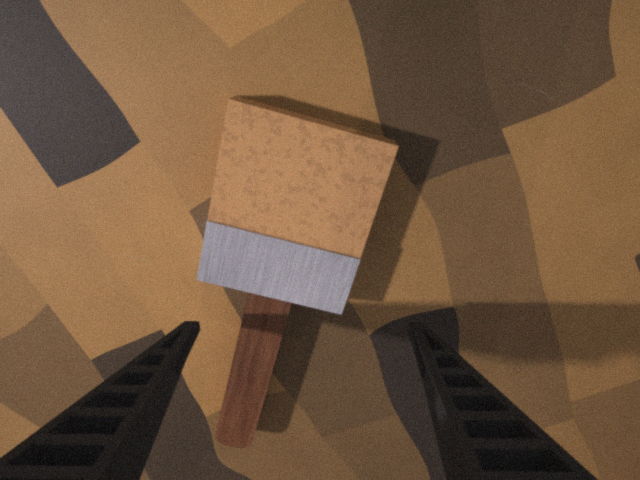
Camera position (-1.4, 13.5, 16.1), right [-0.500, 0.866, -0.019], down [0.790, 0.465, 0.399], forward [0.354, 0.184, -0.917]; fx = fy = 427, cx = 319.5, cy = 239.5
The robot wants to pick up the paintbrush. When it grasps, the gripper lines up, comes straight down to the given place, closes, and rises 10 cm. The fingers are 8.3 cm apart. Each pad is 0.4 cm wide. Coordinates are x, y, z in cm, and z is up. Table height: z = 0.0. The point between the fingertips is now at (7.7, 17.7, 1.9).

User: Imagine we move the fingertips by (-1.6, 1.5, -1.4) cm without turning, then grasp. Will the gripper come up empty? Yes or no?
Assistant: Yes
